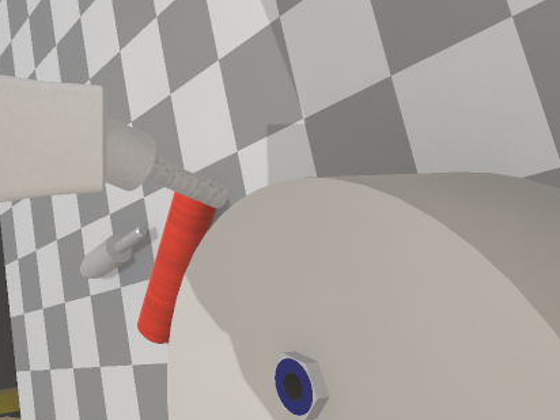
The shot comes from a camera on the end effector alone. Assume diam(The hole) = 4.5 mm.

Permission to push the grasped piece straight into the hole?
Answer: No. Swing the grasped piece's tail end 20° down in the image and 7° away from the camera, pivoting on its leading end. Move the grasped piece 31.5 mm down in the image and 1.4 mm toward the camera. Then push it straight in.
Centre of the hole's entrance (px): (293, 386)
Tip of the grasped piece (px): (222, 198)
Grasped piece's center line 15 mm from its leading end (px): (152, 168)
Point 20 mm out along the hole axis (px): (187, 404)
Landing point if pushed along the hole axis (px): (254, 196)
